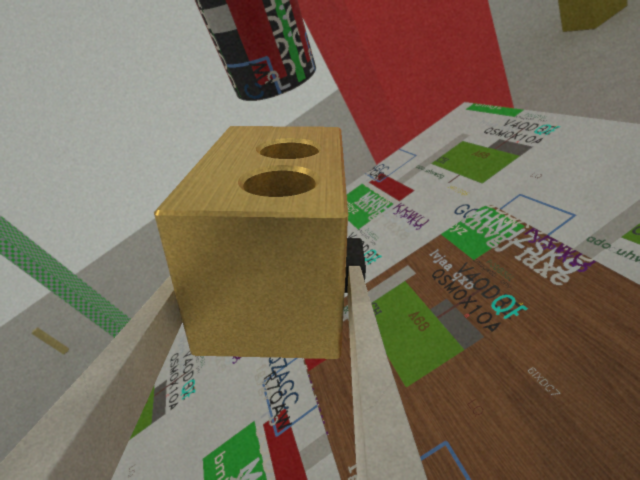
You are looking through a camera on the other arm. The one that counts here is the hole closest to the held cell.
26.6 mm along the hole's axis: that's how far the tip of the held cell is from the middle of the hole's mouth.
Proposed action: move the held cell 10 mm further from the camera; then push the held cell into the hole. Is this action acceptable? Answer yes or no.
No. Swing the held cell's tail end 17 degrees to the right and 9 degrees further from the camera, pivoting on its tip. Then make that move, and guide it straight in.
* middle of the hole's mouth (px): (279, 179)
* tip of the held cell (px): (276, 81)
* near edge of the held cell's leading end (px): (279, 96)
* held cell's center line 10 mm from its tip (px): (258, 32)
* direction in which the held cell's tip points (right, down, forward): [0.27, 0.70, 0.66]
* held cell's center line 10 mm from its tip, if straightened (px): (273, 28)
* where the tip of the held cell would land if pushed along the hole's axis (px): (282, 193)
